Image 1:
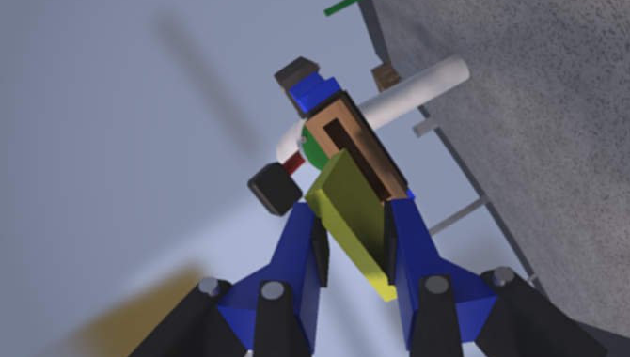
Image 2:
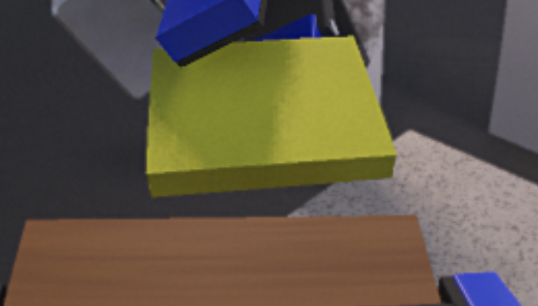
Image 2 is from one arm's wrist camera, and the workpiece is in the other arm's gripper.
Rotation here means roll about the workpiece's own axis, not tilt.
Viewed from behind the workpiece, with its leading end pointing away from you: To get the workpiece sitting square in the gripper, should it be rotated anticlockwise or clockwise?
Clockwise
